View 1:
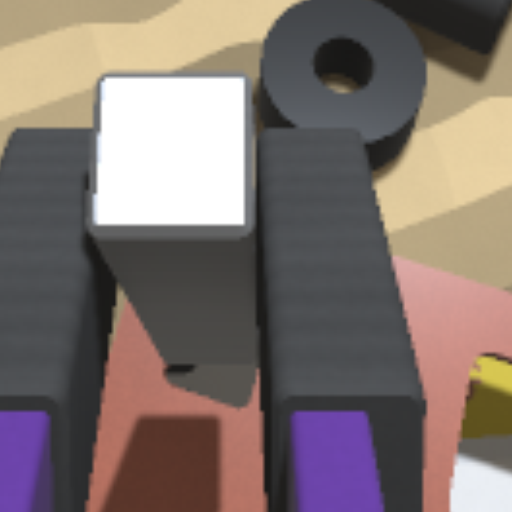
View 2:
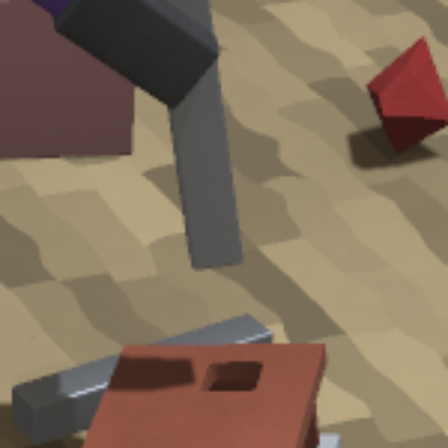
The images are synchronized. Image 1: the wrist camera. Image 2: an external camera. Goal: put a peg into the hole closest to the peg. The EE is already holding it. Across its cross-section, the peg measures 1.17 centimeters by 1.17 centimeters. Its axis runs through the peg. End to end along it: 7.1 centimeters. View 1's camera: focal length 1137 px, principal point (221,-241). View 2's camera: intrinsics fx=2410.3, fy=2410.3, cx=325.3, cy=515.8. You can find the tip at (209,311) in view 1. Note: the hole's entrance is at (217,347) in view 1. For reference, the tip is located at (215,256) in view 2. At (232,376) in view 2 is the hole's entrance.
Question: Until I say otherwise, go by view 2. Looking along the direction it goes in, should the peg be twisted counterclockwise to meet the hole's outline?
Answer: No.

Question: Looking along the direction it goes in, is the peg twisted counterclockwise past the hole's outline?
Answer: Yes.
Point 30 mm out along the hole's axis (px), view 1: (209,314)
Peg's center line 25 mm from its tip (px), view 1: (200,273)
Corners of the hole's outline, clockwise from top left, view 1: (188,286), (272,314), (247,412), (159,381)
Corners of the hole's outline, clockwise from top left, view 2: (209,362), (264,361), (254,391), (199,391)
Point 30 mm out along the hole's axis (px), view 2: (216,264)
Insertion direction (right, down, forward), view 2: [0.10, 0.82, 0.56]
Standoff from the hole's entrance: 32.1 mm
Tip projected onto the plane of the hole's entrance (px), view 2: (232,377)
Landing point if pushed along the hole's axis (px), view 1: (218,347)
